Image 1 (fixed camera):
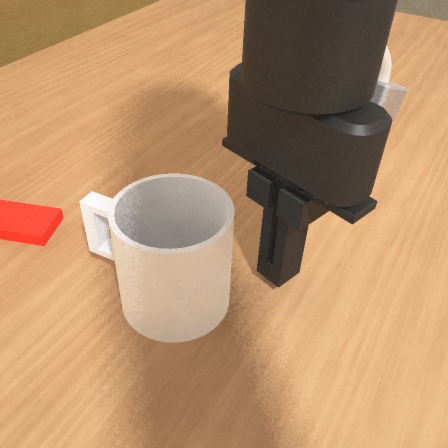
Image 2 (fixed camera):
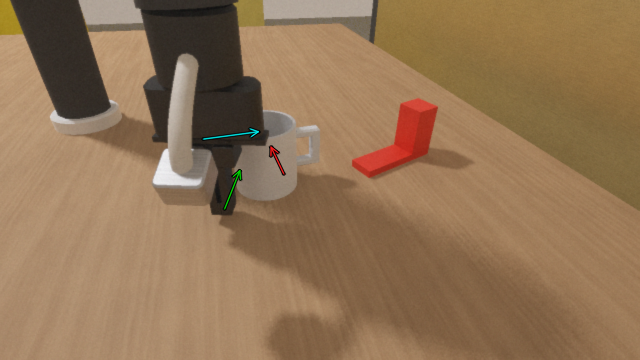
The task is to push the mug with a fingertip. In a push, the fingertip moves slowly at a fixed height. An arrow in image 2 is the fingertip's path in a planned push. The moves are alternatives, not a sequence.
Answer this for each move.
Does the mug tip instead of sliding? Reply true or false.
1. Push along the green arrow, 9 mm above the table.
false
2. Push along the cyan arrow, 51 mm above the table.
false
